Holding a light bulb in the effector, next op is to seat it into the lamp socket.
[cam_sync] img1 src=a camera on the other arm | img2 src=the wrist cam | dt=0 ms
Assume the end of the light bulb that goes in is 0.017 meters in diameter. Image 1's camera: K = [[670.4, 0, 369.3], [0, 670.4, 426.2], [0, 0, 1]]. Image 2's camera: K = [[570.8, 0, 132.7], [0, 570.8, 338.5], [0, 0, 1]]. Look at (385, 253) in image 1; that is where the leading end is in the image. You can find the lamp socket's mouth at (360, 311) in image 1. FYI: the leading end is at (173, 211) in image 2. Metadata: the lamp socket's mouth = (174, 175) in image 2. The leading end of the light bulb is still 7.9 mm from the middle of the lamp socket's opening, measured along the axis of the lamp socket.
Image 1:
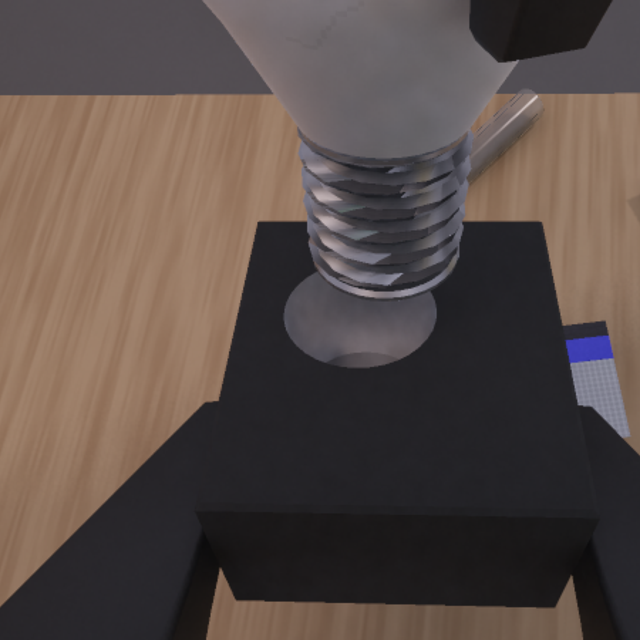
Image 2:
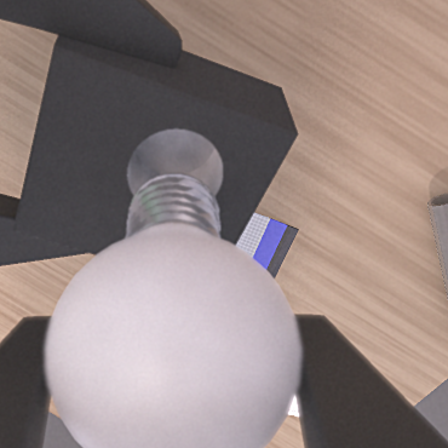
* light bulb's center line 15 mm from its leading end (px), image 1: (385, 126)
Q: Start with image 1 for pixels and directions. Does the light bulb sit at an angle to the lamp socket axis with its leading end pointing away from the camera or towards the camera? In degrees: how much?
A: away, 1°
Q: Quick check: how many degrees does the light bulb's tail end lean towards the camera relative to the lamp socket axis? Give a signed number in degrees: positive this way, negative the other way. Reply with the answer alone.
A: 1
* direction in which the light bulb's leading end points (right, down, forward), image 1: [0.02, 0.59, 0.80]
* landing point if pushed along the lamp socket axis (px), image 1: (385, 306)
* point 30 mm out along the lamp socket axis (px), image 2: (176, 270)
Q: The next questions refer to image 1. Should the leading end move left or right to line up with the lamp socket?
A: left
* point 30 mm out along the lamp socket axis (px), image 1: (347, 51)
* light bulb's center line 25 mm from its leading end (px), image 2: (172, 297)
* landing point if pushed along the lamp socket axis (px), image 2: (173, 189)
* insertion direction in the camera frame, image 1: [0.02, 0.60, 0.80]
